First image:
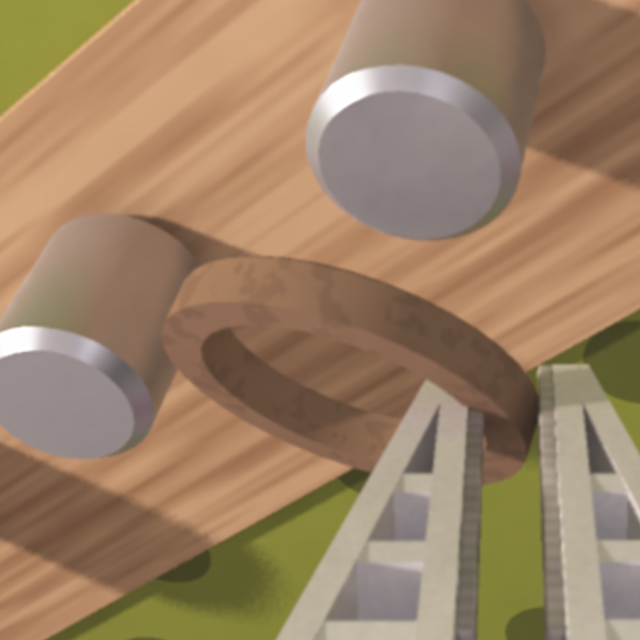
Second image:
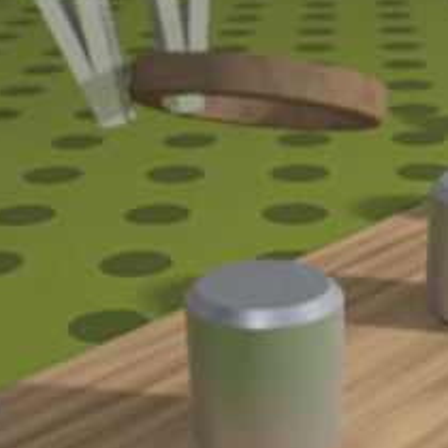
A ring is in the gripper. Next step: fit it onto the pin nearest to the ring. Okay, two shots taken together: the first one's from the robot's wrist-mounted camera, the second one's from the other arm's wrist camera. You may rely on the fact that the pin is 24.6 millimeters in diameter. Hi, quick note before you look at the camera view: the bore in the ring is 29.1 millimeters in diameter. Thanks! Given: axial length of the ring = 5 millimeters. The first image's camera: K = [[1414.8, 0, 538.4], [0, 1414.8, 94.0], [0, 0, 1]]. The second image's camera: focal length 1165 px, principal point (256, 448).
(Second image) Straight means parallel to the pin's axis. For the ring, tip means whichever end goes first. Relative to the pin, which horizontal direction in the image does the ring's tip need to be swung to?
Right
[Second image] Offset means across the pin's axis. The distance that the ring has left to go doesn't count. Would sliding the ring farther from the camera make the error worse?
Yes
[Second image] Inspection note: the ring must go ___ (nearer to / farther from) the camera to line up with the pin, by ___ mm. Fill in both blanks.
Nearer to, 4.4 mm
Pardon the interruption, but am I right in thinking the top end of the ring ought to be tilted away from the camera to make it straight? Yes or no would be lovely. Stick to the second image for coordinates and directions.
No
